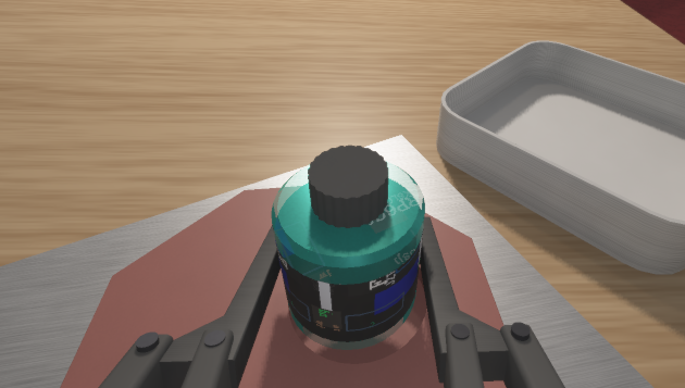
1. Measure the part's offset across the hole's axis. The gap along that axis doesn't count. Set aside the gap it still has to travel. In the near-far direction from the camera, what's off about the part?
It's too near the camera.
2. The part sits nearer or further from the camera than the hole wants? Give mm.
Nearer, 1 mm.
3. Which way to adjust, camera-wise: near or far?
Far.
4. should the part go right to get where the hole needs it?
yes
